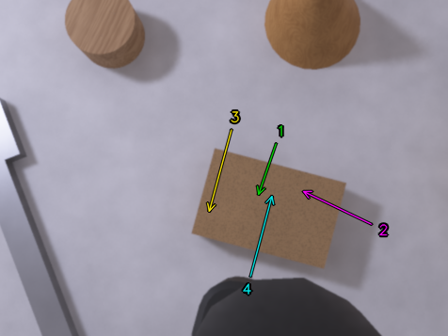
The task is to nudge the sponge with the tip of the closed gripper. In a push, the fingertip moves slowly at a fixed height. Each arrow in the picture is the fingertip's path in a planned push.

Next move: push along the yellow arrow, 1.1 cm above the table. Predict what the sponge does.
It slides, and turns counterclockwise by about 40° (seen from above).
